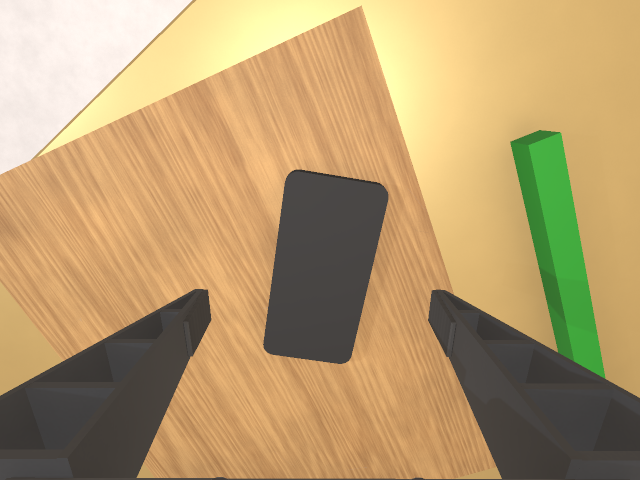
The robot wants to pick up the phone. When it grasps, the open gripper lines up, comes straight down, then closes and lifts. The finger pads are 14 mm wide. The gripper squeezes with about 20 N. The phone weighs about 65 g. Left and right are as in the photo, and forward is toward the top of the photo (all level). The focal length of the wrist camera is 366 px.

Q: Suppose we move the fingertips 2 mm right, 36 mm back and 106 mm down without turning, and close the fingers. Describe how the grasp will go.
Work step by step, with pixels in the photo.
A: Open fingertips: (260, 272) and (386, 273)
Their height above the table: 5 mm
Way in: clear.
The fingers overlap it by 4 mm from their tips.
Width at the pads: 70 mm
Once gripped, the pads press on it about 10° from head-on.
Weight: about 65 g
Center of mass: (321, 274), 2 mm horizontally from the middle of where it's gripped
The pads can hold that.
Answer: It's held firmly, and lifts cleanly.
